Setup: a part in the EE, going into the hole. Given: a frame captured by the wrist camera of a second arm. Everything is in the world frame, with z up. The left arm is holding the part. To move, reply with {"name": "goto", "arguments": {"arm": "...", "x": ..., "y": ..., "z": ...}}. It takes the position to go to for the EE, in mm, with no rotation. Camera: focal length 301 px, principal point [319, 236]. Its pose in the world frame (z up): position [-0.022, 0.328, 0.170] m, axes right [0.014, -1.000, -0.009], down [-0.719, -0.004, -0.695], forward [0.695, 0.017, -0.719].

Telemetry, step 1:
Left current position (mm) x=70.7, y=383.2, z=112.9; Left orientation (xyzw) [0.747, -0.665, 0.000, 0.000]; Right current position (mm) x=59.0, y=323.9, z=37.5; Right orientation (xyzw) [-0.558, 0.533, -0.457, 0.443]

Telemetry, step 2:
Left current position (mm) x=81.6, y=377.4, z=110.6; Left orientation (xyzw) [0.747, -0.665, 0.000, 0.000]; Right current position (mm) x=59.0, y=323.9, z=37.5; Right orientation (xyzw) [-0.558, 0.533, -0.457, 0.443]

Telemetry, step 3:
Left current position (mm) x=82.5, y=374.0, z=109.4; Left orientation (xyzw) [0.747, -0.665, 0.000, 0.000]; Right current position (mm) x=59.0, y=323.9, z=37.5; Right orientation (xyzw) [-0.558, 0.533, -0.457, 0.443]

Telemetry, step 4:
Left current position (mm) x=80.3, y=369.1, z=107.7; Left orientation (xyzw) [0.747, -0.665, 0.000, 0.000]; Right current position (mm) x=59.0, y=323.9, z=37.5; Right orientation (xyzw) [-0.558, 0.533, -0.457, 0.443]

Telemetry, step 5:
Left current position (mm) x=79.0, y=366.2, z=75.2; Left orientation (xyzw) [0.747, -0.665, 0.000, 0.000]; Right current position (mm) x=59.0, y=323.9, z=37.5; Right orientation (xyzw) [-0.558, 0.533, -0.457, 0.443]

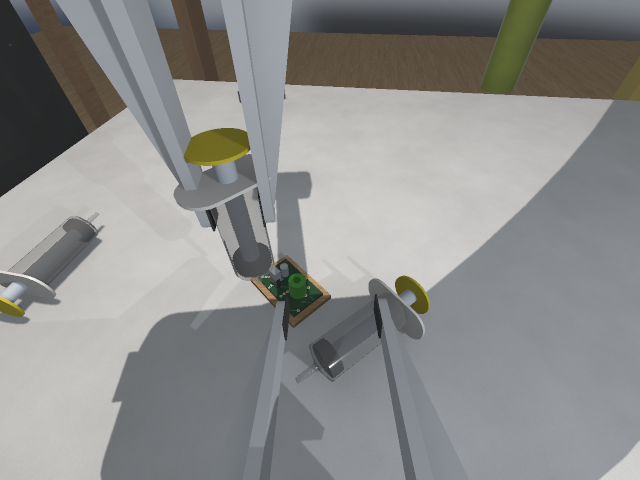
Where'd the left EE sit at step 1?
x=70.7, y=383.2, z=112.9
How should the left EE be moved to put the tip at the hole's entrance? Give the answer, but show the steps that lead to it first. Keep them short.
Now at x=79.0, y=366.2, z=75.2
Move by x=9.6, y=-19.9, z=-11.4
x: 79.0 + 9.6 = 88.6
y: 366.2 - 19.9 = 346.3
z: 75.2 - 11.4 = 63.8
Final answer: {"name": "goto", "arguments": {"arm": "left", "x": 88.6, "y": 346.3, "z": 63.8}}
